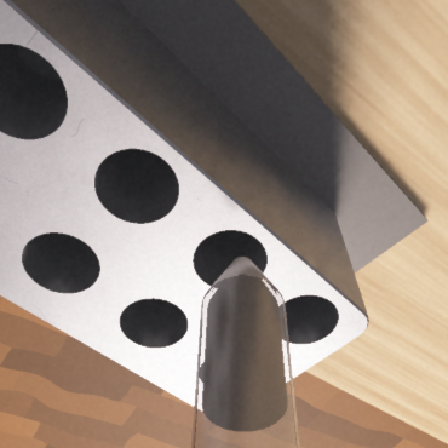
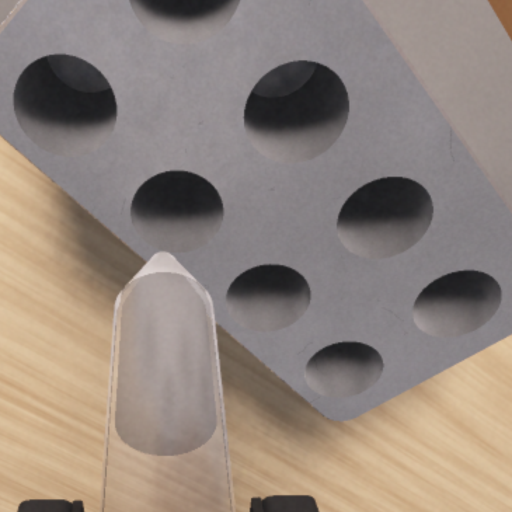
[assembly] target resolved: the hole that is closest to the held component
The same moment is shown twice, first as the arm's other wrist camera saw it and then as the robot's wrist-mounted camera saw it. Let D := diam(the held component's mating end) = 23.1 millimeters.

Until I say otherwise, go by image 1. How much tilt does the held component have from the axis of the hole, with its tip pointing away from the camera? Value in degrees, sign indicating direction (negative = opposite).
1.2
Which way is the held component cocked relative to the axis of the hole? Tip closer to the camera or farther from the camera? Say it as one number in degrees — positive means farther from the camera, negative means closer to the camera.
1.2
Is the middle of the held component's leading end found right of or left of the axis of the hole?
Right
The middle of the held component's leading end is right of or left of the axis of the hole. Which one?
Right
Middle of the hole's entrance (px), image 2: (176, 213)
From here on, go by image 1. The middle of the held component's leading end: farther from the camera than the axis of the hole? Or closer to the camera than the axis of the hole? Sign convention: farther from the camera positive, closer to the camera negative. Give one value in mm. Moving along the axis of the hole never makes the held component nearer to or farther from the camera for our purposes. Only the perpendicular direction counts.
-7.2
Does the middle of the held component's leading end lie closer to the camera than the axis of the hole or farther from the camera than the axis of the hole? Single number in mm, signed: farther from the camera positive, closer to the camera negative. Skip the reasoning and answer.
-7.2
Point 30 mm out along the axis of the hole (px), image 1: (234, 324)
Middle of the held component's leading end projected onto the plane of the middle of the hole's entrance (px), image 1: (240, 242)
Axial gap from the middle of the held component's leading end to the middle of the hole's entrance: 11.4 mm
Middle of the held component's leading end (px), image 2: (162, 261)
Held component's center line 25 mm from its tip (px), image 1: (243, 319)
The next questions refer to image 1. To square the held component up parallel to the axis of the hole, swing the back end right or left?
Right
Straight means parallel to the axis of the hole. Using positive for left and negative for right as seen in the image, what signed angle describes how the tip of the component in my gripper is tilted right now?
-2.3°
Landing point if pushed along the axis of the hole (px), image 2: (164, 237)
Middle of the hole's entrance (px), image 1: (230, 261)
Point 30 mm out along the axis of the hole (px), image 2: (175, 280)
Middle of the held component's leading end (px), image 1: (242, 264)
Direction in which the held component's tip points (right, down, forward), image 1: [-0.01, -0.66, 0.75]
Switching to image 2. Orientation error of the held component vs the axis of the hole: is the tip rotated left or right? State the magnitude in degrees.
2.4° left
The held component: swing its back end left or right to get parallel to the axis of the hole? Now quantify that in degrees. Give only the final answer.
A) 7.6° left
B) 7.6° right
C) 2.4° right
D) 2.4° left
D
